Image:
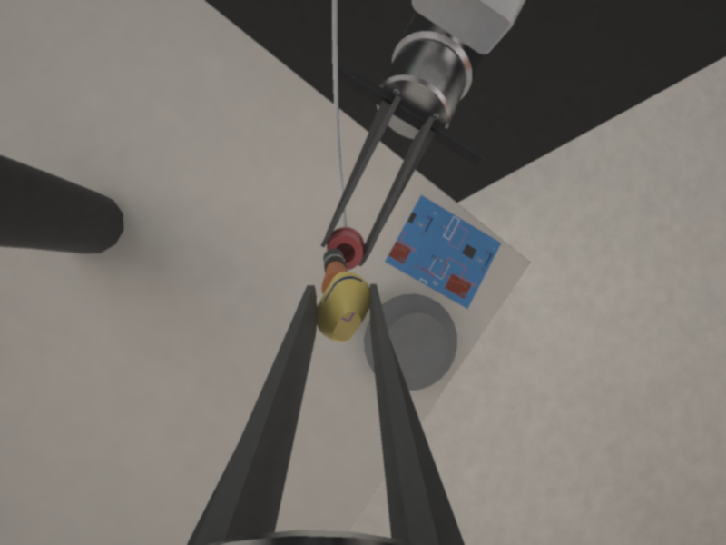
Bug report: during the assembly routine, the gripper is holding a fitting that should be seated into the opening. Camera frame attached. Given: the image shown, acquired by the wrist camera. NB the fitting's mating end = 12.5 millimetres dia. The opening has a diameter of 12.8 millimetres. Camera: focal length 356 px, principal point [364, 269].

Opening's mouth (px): [344, 253]
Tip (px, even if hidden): [333, 257]
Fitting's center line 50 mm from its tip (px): [340, 293]
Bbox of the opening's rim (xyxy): [334, 243, 355, 263]
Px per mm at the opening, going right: 1.6
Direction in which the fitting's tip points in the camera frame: [-0.15, -0.37, 0.92]
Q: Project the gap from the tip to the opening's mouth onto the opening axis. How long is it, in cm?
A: Unclear from nearly end-on: about 0.00 to 1.10 cm. A look from the side would settle it.
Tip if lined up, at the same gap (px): [344, 254]
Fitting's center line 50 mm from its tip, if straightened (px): [327, 284]
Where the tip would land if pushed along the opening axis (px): [333, 256]
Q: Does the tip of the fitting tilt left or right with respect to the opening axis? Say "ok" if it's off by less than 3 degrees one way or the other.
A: Left
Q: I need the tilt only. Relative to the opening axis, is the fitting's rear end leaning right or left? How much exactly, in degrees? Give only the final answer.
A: Right, 7 degrees
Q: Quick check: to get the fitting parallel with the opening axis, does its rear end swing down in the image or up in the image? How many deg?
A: Up, 6 degrees
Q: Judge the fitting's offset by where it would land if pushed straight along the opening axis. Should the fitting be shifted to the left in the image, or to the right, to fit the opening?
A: It should be shifted to the right.
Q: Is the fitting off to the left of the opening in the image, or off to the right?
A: It's off to the left.
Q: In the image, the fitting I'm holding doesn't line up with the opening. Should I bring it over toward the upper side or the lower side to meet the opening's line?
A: upper
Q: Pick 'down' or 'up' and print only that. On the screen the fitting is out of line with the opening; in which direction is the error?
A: down
